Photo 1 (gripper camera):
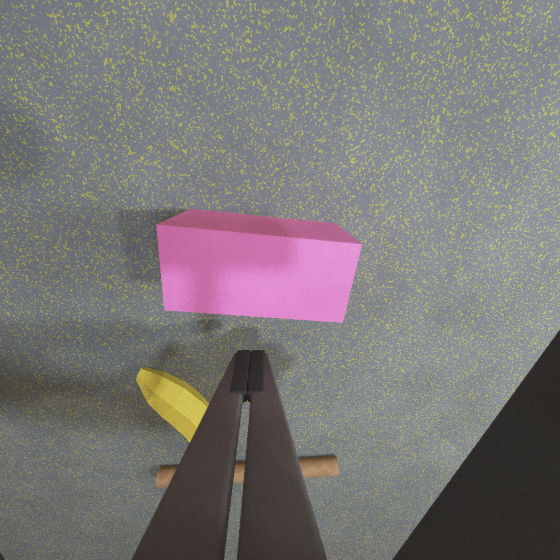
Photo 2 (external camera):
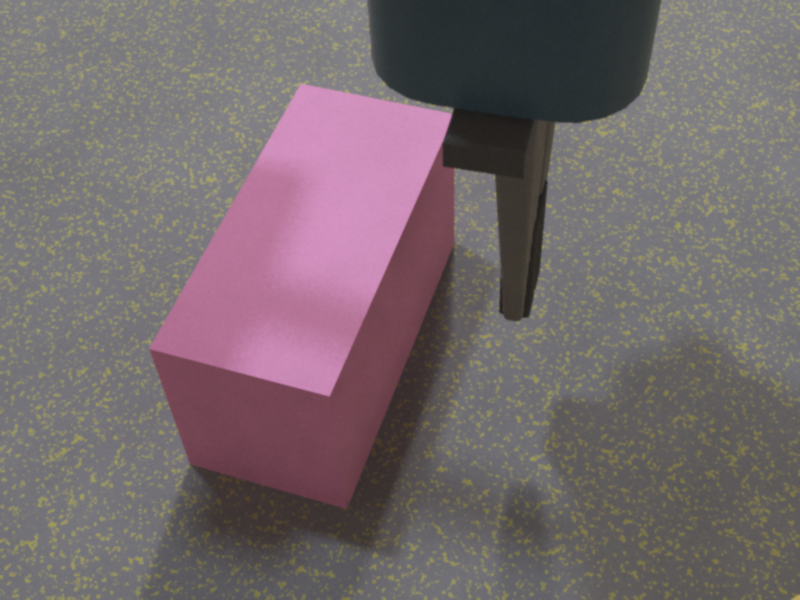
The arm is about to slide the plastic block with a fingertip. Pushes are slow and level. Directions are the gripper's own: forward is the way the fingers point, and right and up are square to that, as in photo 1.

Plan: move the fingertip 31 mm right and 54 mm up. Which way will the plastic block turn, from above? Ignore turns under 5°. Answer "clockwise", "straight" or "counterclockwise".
counterclockwise

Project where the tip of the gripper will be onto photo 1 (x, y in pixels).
(308, 272)

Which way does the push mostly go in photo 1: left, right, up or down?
up

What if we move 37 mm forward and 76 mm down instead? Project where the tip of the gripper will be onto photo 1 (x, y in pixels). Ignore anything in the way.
(255, 393)
